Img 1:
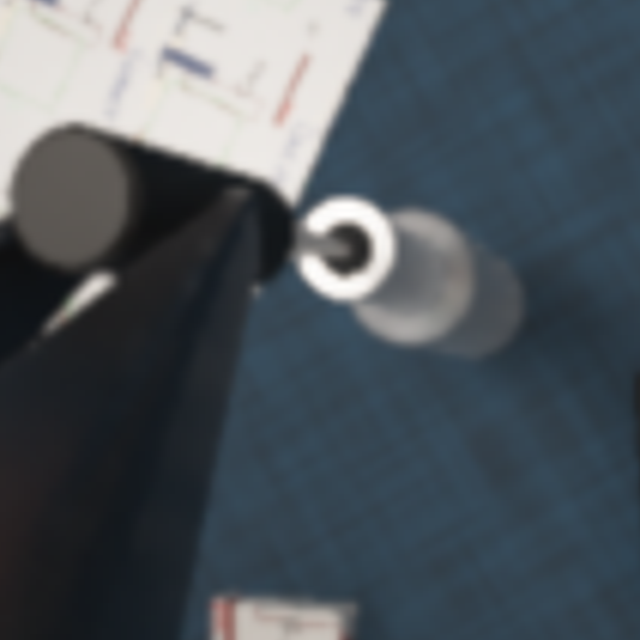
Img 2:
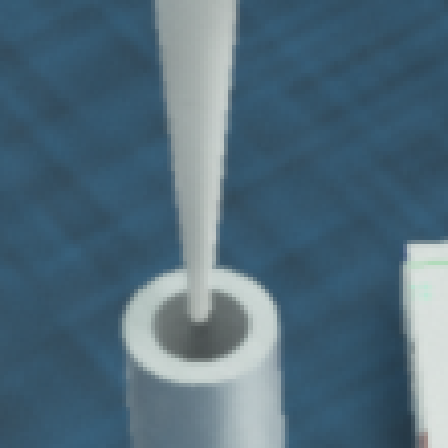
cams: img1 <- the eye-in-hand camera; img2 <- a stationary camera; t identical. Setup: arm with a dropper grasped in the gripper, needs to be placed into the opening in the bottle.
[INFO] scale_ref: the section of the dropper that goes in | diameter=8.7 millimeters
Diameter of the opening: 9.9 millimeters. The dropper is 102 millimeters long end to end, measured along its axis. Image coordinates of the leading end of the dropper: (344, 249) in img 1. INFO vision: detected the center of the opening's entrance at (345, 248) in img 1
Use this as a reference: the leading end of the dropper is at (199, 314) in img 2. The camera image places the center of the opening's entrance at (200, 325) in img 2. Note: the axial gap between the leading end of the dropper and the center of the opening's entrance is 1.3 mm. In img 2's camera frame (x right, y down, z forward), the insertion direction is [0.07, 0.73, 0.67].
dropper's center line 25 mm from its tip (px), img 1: (298, 241)
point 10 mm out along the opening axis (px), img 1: (330, 242)
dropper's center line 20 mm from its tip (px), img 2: (197, 168)
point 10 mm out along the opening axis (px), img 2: (196, 257)
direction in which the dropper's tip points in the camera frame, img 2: [0.04, 0.77, 0.63]
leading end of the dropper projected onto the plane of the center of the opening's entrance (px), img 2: (199, 323)
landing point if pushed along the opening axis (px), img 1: (346, 250)
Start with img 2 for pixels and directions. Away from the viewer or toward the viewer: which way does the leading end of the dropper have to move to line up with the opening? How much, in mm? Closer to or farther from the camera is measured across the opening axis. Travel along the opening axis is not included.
toward, 0.2 mm
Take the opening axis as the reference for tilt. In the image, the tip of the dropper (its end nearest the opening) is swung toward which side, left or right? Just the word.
left
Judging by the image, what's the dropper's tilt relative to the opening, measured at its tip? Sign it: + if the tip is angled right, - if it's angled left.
-2°
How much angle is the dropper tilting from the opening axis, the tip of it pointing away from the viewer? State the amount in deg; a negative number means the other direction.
-3
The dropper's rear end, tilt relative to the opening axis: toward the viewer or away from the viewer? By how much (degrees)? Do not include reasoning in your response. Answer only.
away, 3 degrees
